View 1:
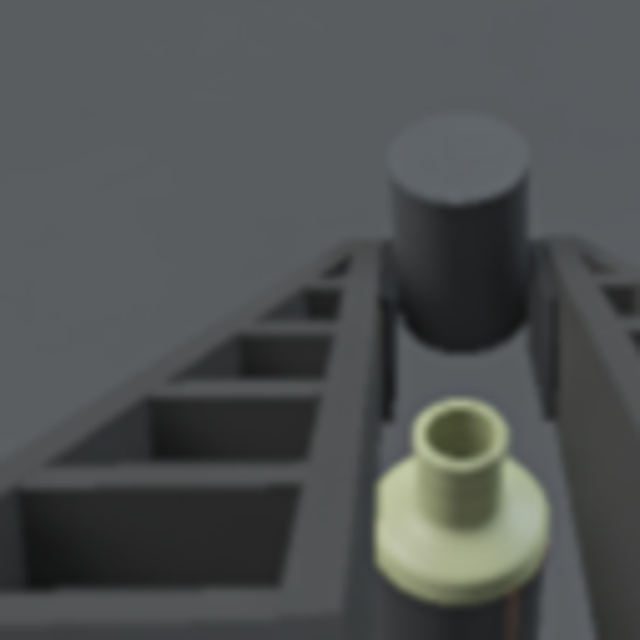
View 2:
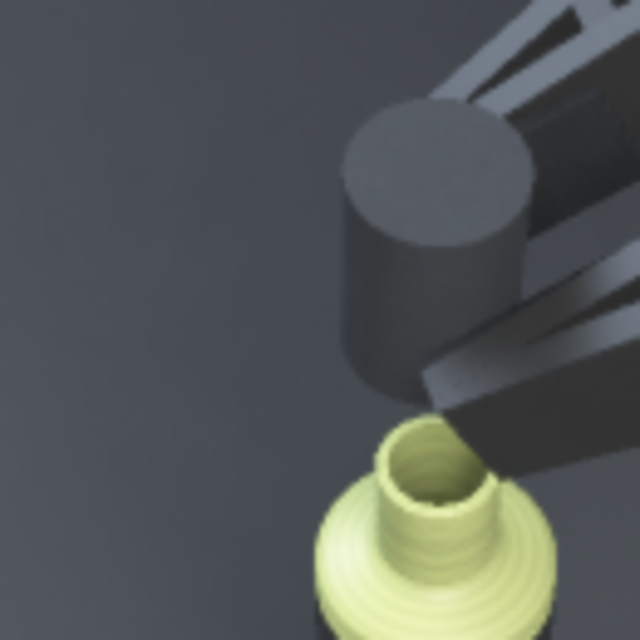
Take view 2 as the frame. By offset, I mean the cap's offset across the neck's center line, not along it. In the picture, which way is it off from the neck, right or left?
left
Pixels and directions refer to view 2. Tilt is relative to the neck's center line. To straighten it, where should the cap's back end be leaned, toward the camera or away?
It should be leaned away from the camera.
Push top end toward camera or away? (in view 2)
away
